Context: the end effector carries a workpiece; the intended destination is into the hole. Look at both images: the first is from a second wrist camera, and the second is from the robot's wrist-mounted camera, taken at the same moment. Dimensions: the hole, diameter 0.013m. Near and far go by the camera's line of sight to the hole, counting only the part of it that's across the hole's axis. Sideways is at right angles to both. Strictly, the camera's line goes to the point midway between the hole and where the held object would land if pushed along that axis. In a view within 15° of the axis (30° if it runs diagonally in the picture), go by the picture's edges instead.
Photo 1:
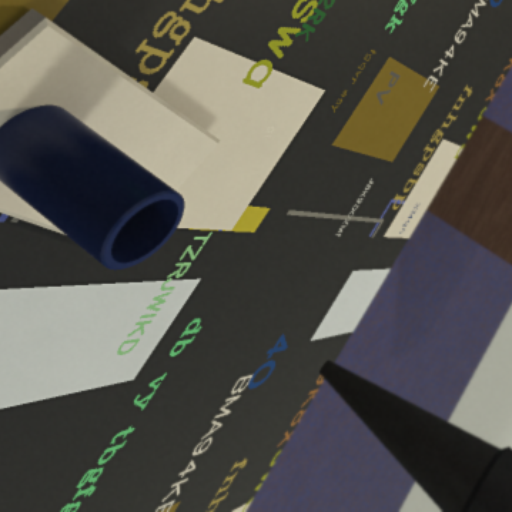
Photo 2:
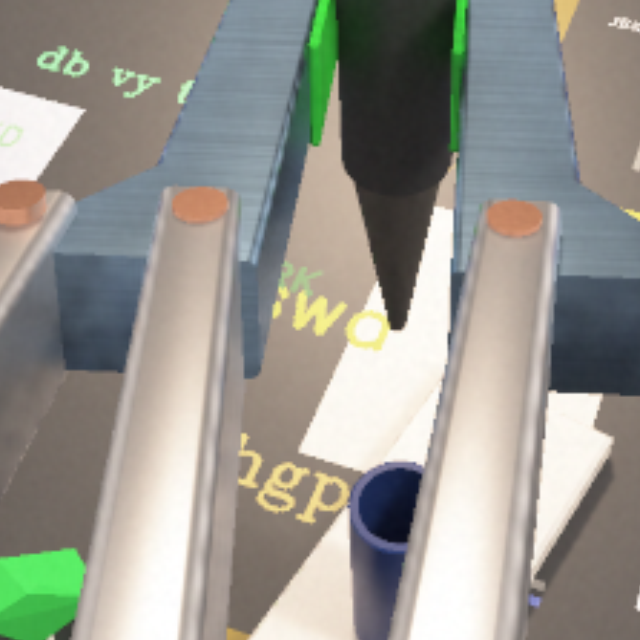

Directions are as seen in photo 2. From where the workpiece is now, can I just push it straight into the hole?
Yes. It's lined up and straight, so guide it straight in.
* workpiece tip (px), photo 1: [324, 366]
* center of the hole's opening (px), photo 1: [146, 230]
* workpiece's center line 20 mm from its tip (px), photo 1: [415, 437]
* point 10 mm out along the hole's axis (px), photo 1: [182, 258]
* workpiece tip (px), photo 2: [397, 324]
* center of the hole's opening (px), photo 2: [400, 505]
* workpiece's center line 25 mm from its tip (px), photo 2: [397, 202]
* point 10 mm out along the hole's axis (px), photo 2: [399, 469]
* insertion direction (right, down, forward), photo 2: [-0.01, 0.74, 0.67]
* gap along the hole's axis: 45.3 mm
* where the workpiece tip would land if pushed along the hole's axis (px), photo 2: [399, 504]
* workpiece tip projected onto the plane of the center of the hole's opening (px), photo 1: [147, 229]

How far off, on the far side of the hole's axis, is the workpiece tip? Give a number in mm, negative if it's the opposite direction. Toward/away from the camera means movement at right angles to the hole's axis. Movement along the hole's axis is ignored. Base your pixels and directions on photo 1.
0.0
